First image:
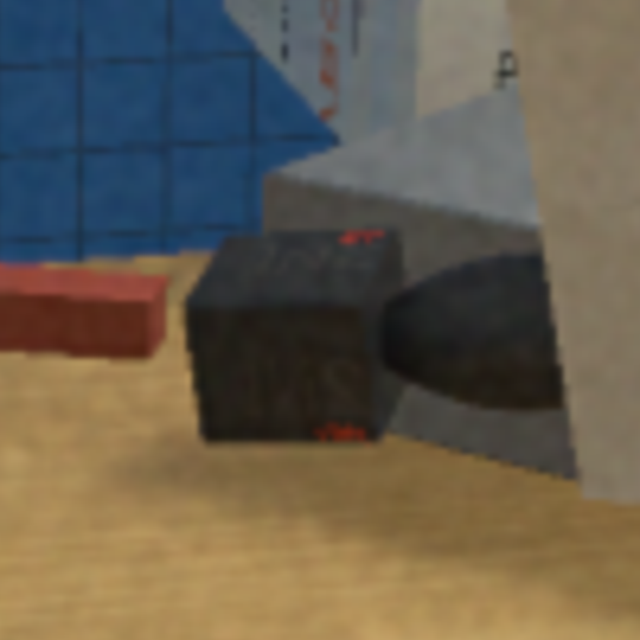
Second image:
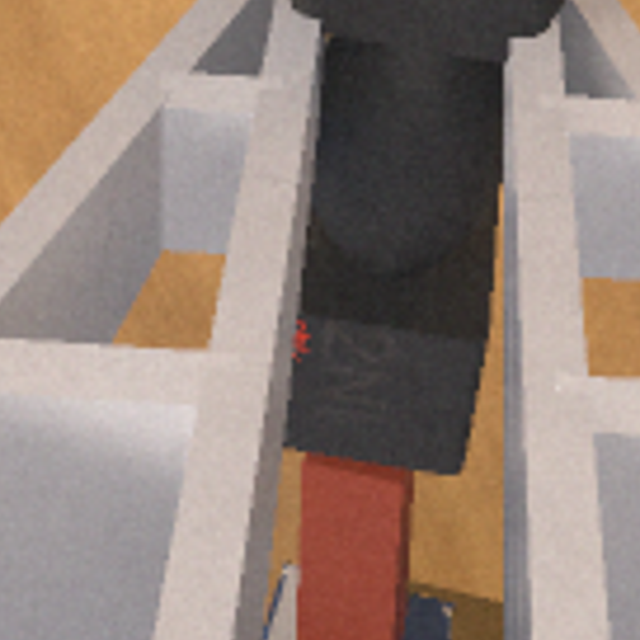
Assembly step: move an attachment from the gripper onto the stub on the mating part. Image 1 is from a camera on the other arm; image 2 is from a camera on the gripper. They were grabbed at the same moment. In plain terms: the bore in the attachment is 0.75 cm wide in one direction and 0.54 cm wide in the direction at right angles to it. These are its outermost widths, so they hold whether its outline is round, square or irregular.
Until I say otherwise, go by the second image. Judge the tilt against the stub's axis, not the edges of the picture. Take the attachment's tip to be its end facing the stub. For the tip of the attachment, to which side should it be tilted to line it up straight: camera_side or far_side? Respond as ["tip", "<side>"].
["tip", "camera_side"]
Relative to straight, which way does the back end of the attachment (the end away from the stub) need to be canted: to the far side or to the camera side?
Far side
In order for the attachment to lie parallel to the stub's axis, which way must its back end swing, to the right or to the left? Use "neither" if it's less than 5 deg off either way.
neither
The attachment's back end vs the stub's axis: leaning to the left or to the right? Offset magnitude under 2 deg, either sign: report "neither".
right
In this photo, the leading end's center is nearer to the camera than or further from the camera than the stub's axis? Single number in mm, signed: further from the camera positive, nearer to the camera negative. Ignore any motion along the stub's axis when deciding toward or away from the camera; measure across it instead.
1.2
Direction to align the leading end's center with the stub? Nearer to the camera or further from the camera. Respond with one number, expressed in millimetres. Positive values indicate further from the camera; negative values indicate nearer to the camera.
-1.2
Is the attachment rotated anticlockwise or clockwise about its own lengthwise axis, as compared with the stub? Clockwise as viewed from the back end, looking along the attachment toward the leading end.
anticlockwise
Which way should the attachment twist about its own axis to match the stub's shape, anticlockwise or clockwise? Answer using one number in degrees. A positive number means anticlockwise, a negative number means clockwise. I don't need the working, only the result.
-7.4
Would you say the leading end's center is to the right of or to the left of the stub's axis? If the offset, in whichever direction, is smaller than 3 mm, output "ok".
ok
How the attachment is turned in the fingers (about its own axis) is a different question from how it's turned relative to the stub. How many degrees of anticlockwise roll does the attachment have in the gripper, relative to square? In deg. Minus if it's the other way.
-3.3
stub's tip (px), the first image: x=158, y=318
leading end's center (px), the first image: x=213, y=337
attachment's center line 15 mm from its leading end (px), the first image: x=402, y=334
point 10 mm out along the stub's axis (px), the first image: x=285, y=328
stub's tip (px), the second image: x=360, y=442
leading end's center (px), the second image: x=367, y=380
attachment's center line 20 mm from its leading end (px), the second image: x=397, y=180
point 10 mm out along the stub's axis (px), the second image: x=366, y=330
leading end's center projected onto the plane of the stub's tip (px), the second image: x=365, y=428
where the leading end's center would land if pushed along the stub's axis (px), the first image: x=158, y=333
